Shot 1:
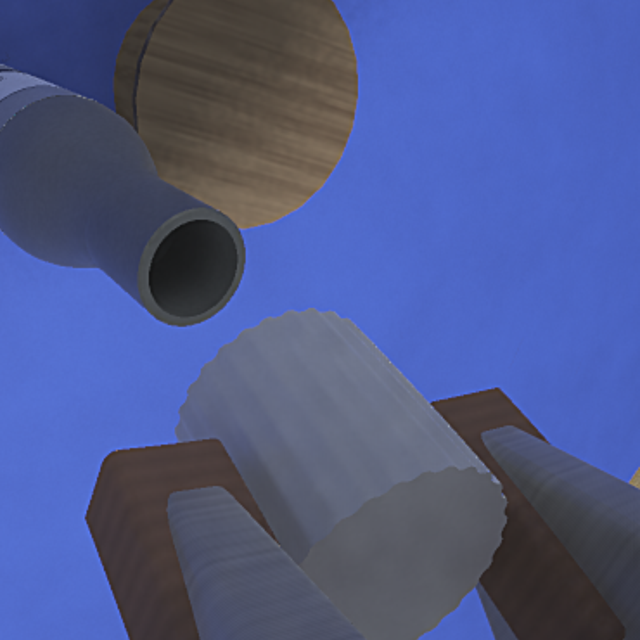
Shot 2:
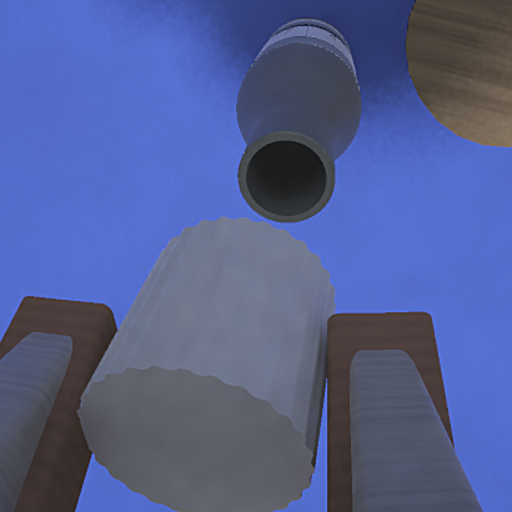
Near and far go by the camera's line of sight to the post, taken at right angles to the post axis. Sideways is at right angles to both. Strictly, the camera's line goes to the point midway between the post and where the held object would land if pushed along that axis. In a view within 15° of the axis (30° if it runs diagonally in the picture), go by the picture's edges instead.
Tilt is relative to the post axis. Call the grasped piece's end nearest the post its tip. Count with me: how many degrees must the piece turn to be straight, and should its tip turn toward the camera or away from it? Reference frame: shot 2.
8.2 degrees, away from the camera.
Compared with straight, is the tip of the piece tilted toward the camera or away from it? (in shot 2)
The tip is tilted 8.2° toward the camera.
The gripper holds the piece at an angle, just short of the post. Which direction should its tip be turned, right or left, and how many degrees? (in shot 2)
Left, 3.2 degrees
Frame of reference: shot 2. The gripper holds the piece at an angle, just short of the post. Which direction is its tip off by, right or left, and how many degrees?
Right, 3.2 degrees
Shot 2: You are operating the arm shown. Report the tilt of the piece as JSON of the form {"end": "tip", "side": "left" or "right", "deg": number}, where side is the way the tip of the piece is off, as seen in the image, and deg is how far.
{"end": "tip", "side": "right", "deg": 3.2}
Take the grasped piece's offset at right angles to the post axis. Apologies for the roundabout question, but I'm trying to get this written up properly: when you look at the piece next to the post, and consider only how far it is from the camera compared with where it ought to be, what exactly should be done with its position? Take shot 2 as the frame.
Move it closer to the camera
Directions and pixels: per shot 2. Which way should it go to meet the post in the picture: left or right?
Right
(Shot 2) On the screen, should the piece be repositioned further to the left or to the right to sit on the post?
It should be repositioned further to the right.
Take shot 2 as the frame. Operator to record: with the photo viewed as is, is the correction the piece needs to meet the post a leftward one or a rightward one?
Rightward
